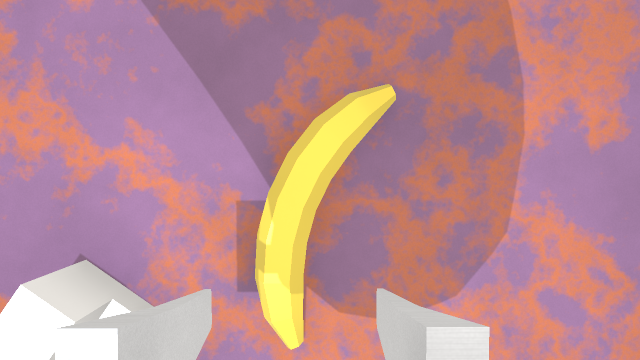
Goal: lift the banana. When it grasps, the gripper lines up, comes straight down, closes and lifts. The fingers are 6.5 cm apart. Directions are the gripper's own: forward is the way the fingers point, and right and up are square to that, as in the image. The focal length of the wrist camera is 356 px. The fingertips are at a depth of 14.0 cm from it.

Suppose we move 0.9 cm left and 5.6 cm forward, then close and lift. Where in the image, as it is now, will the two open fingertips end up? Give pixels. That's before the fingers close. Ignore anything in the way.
(226, 268) and (344, 268)

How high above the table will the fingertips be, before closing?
0.6 cm

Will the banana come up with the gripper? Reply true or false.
true

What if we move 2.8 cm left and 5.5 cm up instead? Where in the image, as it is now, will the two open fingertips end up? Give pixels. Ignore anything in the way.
(138, 168) and (305, 167)

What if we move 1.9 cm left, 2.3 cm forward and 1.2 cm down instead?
(186, 313) and (327, 313)

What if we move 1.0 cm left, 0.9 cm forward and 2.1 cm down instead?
(193, 349) and (348, 348)
